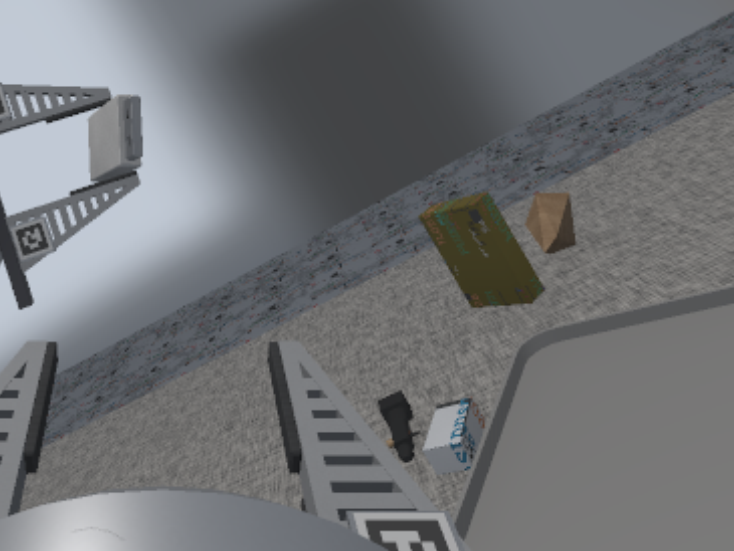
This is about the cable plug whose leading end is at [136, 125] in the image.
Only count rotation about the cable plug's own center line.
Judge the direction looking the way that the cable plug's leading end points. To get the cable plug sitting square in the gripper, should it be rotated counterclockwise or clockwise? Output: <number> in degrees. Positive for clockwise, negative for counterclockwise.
+17
